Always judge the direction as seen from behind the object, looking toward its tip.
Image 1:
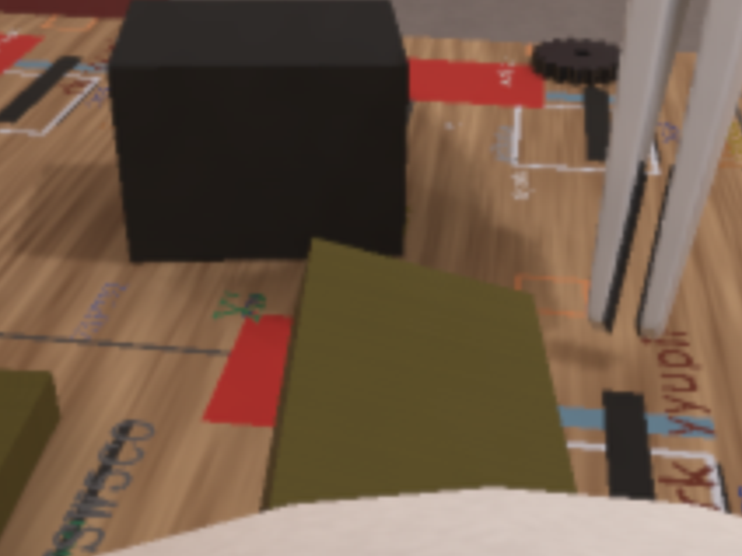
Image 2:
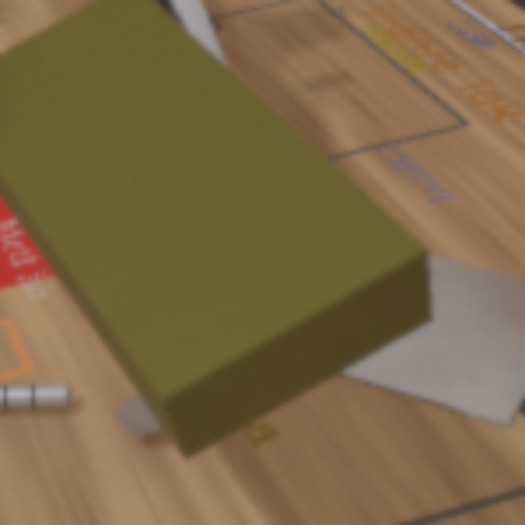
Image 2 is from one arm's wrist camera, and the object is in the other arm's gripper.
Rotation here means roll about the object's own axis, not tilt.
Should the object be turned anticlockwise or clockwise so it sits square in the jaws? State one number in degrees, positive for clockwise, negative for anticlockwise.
-15.8
